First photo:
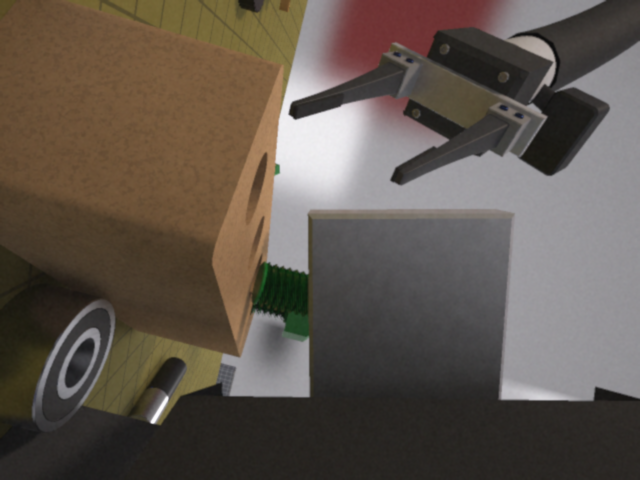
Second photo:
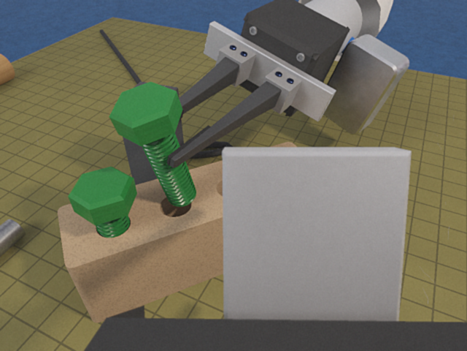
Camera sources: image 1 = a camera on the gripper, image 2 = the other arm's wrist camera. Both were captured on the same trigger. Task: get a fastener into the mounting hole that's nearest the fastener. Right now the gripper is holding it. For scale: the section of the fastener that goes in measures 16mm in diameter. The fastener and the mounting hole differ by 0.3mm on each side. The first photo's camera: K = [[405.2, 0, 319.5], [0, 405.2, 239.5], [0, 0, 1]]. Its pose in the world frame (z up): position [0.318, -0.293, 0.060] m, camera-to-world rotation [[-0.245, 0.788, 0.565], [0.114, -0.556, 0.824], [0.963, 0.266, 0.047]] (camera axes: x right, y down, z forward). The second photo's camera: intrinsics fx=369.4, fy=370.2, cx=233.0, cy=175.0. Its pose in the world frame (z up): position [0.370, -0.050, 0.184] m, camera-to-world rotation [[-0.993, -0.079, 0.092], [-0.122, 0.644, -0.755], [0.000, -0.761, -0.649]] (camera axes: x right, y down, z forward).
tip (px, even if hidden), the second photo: (182, 195)
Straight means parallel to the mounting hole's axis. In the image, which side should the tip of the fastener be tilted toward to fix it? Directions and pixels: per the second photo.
Left
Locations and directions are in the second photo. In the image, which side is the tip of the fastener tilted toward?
Right
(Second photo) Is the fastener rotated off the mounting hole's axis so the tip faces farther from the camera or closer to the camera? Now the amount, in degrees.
farther, 7 degrees
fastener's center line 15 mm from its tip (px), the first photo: (298, 292)
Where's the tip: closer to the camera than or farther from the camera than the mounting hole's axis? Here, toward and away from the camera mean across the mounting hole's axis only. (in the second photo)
farther
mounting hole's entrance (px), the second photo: (175, 205)
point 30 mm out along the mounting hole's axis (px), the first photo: (335, 296)
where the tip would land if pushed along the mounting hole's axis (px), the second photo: (182, 197)
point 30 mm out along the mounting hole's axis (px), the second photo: (169, 159)
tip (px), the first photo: (257, 282)
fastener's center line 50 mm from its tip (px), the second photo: (151, 124)
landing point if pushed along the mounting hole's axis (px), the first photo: (252, 280)
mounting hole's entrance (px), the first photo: (256, 275)
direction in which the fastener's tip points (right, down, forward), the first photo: [-0.93, -0.27, -0.26]
